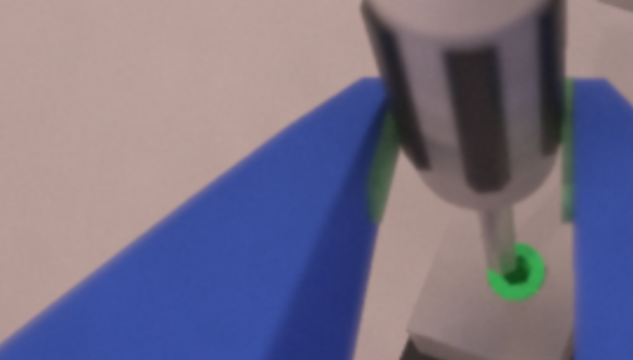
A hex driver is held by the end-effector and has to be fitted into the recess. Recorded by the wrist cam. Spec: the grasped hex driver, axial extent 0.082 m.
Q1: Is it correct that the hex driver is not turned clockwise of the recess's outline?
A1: Yes
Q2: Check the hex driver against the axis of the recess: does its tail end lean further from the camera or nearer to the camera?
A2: Further
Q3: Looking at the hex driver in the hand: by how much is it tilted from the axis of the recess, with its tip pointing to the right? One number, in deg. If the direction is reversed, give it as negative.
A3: -2
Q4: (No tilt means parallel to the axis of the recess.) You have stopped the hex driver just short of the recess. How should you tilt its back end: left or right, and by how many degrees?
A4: Left, 2°
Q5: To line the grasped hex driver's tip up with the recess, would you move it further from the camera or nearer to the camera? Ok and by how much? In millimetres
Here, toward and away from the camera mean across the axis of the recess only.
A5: Nearer, 1.0 mm
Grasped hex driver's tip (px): (502, 261)
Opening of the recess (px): (515, 270)
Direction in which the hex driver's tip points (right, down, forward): [-0.02, 0.41, 0.91]
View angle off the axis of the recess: 15 degrees
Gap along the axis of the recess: 2.2 mm
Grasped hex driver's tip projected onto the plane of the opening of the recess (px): (503, 265)
